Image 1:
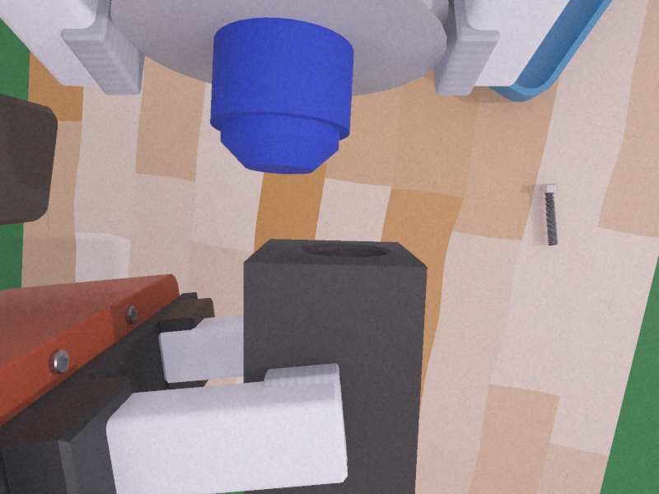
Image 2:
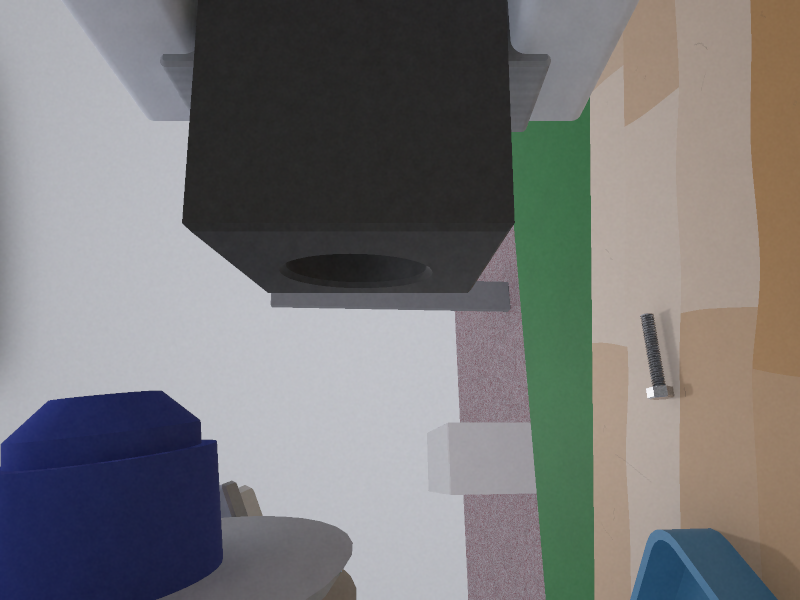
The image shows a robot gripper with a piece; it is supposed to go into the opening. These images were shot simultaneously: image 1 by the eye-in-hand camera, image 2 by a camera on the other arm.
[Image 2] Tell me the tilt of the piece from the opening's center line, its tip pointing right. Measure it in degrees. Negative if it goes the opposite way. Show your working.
Tip at (107, 395)
20 mm back along its center line: (111, 579)
If it were straight, that would be at (90, 582)
The difference has a component of 21.7 px right
At about 10.2 px/mm, that's 21.7 / 10.2 = 2.1 mm
Its back end leans asin(2.1 / 20) = 6° that way, so its tip points left
Final answer: -6
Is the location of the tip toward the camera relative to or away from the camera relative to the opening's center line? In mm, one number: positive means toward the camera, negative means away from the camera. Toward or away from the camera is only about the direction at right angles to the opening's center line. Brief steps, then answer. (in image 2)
Image 2: tip at (107, 395), opening at (356, 273)
Image 1: tip at (279, 169), opening at (345, 249)
Let g be the gap along the axis, d the offset away from image 2's camera, and s the offset to the right in image 2
s ≈ -29.9 mm
In image 2 it looks 14.5 mm out along the axis: 0.97 g + 0.22 d + 0.04 s = 14.5
In image 1 it looks -11.7 mm across the axis (right is positive): 0.97 d + 0.24 s = -11.7
Solving: g = 17.2 mm, d = -4.7 mm
Final answer: 4.7
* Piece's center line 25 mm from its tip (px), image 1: (286, 20)
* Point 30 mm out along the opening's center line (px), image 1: (349, 118)
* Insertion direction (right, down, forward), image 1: [-0.03, 0.99, 0.13]
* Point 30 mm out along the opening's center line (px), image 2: (353, 492)
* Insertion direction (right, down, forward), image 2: [0.00, -0.98, 0.18]
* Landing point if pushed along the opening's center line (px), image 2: (120, 249)
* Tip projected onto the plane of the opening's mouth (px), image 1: (278, 269)
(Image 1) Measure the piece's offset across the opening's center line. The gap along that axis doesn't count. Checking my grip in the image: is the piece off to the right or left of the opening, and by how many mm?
Left, 13.4 mm
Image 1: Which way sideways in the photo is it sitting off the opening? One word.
left
